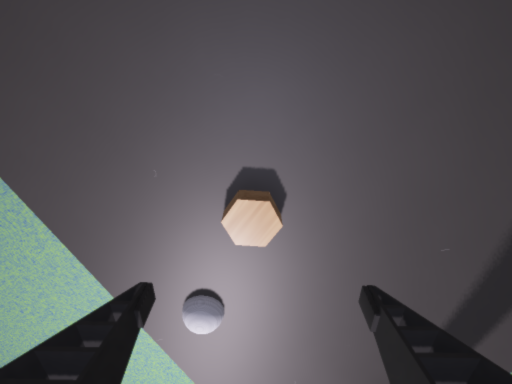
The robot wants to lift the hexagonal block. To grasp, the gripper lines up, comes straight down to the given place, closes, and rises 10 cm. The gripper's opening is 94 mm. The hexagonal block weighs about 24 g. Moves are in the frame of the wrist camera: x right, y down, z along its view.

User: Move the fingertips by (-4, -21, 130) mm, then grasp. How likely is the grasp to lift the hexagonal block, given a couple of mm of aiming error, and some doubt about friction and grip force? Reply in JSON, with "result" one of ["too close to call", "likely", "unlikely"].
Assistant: {"result": "likely"}

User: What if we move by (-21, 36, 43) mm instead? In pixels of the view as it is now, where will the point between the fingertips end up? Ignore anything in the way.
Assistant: (222, 324)

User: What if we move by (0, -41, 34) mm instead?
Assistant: (256, 199)
